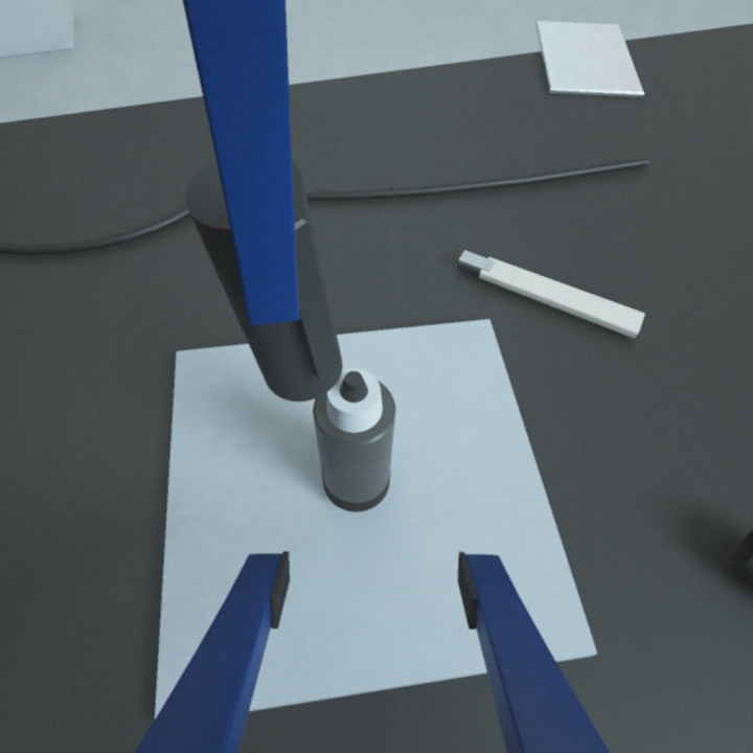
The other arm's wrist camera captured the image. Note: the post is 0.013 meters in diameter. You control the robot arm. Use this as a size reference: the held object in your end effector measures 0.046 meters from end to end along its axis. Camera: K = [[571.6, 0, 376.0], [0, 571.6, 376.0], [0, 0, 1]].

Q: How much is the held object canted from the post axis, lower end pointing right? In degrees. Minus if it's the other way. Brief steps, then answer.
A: Lower end at (303, 368)
10 mm back along its center line: (294, 339)
If it were straight, that would be at (298, 338)
The difference has a component of 4.8 px left
At about 5.28 px/mm, that's 4.8 / 5.28 = 0.9 mm
Its tail end leans asin(0.9 / 10) = 5° that way, so its lower end points right
Final answer: 5
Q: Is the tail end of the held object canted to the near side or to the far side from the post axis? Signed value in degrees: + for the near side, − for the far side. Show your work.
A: Lower end at (303, 368)
10 mm back along its center line: (294, 339)
If it were straight, that would be at (298, 338)
The difference has a component of 0.2 px to the near side
At about 4.17 px/mm, that's 0.2 / 4.17 = 0.0 mm
Its tail end leans asin(0.0 / 10) = 0° that way
Final answer: 0
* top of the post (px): (353, 378)
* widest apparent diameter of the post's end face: 18 px
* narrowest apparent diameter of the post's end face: 15 px
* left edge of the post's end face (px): (344, 378)
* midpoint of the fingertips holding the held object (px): (265, 243)
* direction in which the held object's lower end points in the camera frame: [0.07, 0.53, 0.84]
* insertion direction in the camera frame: [-0.02, 0.55, 0.84]
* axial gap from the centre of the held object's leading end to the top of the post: 5.5 mm
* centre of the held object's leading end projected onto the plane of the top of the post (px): (305, 382)
